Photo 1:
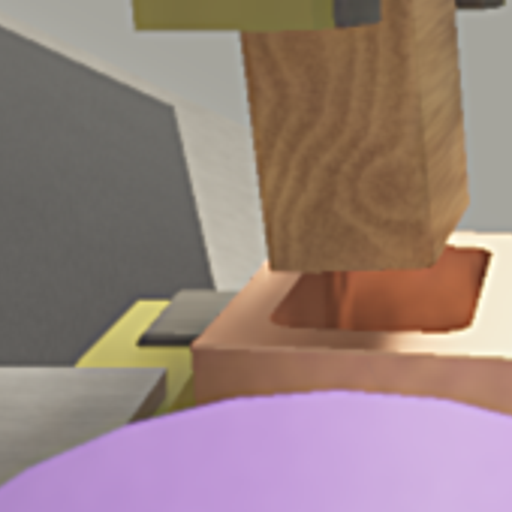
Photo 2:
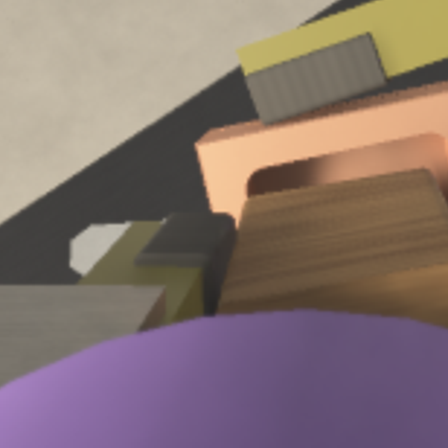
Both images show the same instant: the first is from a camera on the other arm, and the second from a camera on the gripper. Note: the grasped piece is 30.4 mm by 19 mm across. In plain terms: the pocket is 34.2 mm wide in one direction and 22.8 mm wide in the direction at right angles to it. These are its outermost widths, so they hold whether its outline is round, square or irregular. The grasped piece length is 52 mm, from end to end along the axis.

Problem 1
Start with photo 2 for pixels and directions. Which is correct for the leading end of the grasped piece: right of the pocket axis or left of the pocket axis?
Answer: Left
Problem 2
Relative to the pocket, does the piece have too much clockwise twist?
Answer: Yes.
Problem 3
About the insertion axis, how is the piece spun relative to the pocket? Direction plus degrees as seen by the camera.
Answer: CW 2.5°
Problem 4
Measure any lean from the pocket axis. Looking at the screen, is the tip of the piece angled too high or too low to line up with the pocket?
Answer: Too high
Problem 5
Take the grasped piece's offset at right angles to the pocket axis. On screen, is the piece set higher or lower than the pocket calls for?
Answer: lower
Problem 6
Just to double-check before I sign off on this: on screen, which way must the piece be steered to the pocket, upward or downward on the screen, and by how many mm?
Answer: Upward, 3 mm
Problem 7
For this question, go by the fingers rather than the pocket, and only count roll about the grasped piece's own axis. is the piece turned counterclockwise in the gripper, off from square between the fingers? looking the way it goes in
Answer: yes
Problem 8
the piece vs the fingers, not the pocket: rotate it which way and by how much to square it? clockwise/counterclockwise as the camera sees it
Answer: clockwise, 10.1°
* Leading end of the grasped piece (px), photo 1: [377, 233]
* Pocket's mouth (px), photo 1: [391, 282]
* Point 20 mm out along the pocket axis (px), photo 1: [389, 119]
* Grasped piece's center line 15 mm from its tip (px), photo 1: [365, 112]
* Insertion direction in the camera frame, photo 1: [-0.03, 0.95, 0.30]
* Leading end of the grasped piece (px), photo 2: [347, 239]
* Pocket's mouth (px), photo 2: [360, 217]
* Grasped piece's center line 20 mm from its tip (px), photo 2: [351, 276]
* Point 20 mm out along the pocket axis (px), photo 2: [362, 240]
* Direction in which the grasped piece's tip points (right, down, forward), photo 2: [-0.14, -0.23, 0.96]
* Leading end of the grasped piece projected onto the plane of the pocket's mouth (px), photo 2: [347, 233]
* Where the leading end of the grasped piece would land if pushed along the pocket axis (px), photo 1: [378, 275]
